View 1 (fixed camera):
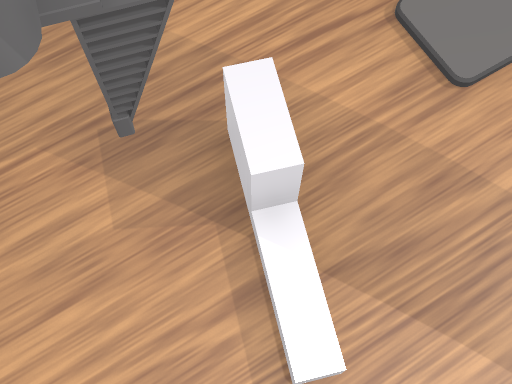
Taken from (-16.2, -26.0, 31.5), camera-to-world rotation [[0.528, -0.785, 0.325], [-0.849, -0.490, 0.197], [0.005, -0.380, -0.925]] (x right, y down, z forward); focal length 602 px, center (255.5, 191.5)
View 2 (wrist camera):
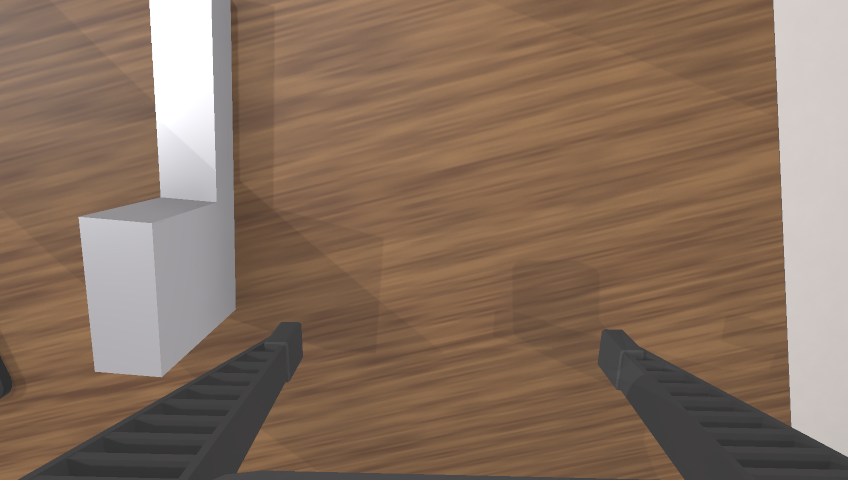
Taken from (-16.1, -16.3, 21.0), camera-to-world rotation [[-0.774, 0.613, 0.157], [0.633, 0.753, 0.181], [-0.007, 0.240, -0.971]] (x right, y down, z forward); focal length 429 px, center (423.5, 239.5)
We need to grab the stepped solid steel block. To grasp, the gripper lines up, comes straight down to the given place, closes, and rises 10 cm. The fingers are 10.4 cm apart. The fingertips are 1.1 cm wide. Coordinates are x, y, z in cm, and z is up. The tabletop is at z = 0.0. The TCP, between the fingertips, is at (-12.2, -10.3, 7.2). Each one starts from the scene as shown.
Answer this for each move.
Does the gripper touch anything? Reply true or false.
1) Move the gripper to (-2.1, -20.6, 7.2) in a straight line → false
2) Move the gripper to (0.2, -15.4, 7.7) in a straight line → false
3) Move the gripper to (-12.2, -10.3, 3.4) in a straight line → false
